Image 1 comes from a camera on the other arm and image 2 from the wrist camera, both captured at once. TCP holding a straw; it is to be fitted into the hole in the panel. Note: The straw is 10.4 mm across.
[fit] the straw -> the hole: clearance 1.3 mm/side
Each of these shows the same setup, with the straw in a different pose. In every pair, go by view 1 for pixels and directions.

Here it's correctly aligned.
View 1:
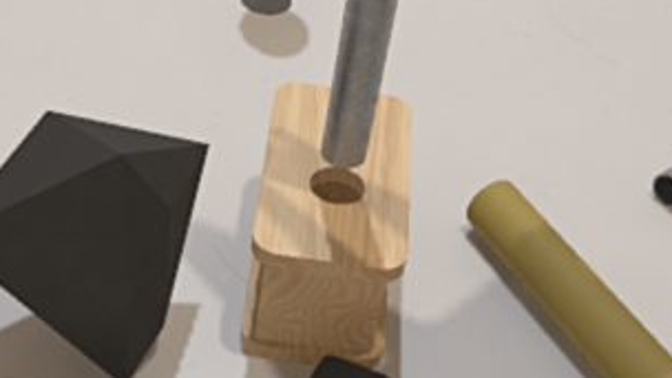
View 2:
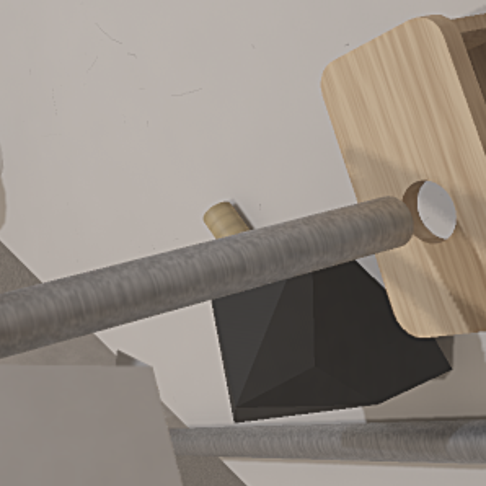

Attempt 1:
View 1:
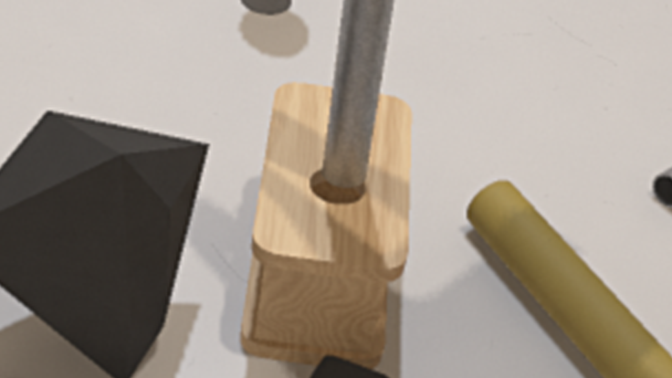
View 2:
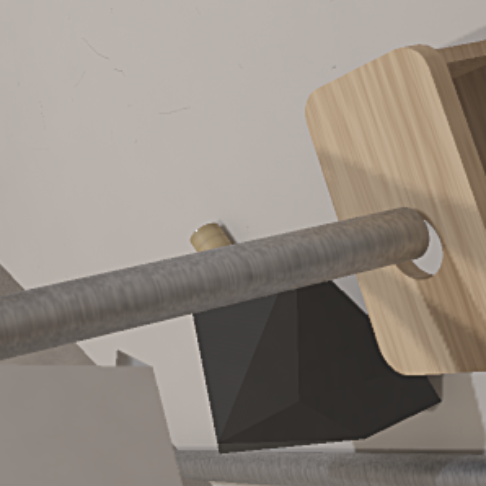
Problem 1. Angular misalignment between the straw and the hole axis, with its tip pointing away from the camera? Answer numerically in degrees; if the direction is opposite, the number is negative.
-2
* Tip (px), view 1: (344, 173)
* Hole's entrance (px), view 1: (337, 185)
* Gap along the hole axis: 1.5 mm

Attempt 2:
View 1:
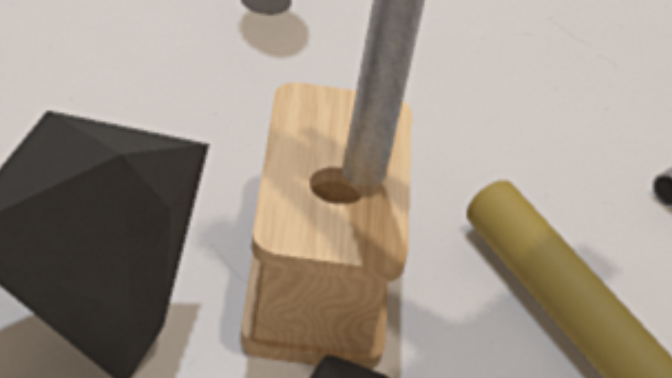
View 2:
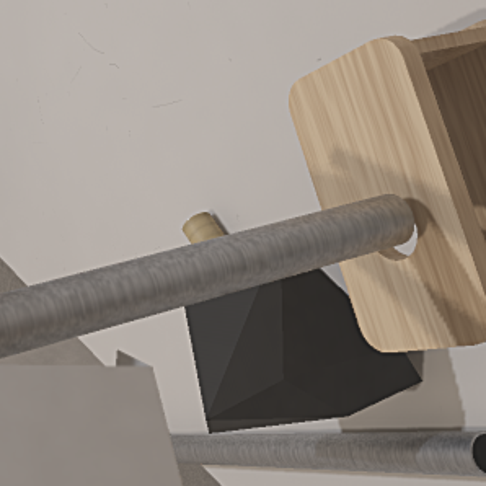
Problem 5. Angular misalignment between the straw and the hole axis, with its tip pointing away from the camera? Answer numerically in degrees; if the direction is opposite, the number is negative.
0
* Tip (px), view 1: (364, 170)
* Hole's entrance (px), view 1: (337, 185)
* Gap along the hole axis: 4.0 mm

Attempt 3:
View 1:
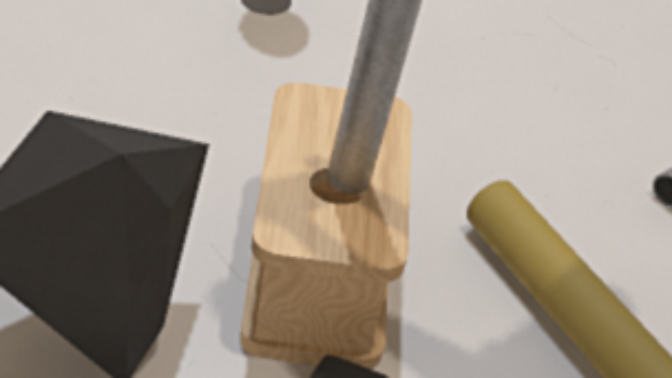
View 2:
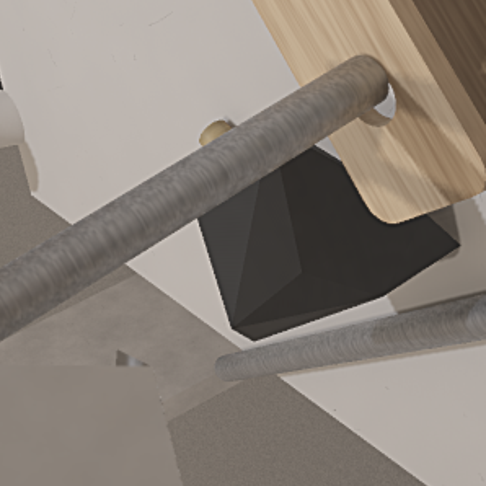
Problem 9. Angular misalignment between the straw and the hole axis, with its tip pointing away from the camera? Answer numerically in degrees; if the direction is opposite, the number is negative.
5
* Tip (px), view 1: (348, 176)
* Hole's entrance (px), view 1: (337, 185)
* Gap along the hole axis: 0.7 mm
